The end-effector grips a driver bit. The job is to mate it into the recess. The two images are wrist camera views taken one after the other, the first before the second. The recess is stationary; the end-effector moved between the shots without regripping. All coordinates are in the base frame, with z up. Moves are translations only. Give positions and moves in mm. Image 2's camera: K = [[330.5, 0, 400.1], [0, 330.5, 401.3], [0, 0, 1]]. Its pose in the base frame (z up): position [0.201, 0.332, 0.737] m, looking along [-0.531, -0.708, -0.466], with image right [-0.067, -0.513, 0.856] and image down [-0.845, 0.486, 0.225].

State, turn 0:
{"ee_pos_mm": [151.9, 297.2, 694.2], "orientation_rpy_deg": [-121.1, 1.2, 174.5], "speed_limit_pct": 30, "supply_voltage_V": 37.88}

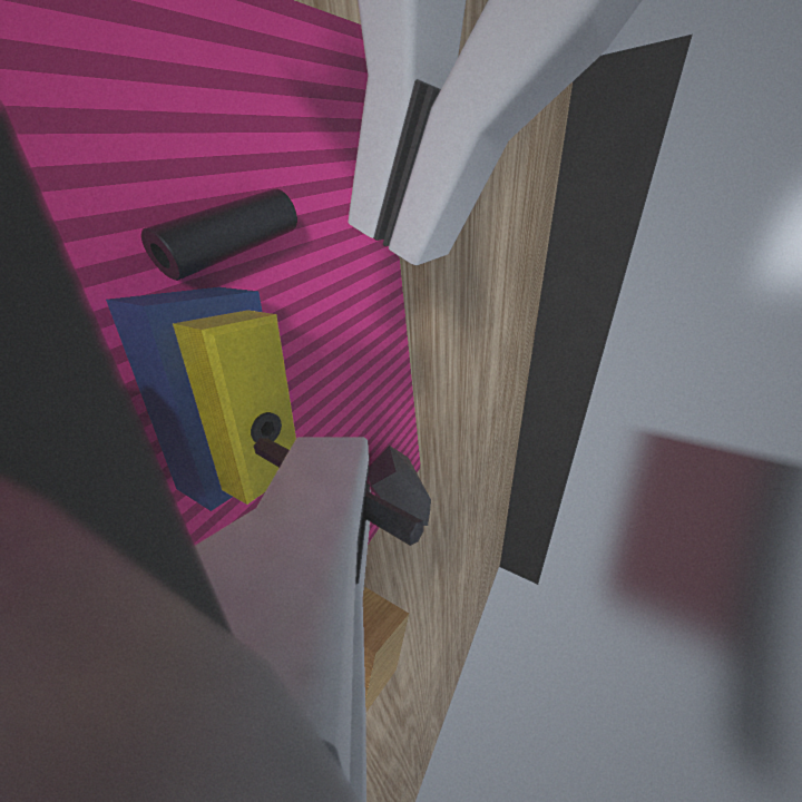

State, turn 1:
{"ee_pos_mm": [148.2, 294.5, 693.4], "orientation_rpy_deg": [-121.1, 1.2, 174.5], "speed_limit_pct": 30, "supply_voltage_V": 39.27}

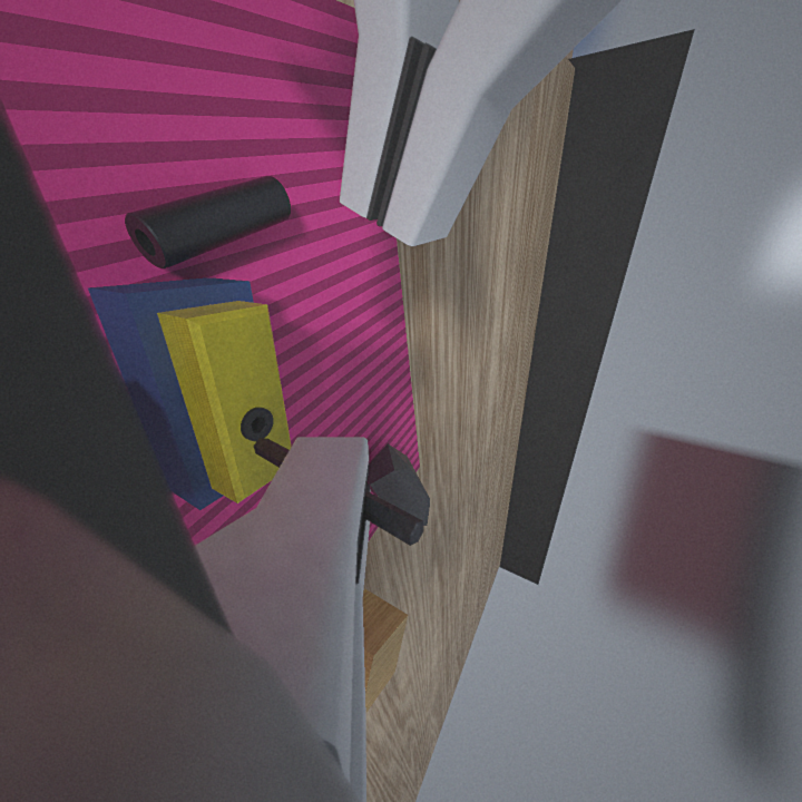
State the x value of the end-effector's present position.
148.2 mm
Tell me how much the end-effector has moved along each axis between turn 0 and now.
[-3.7, -2.7, -0.8]
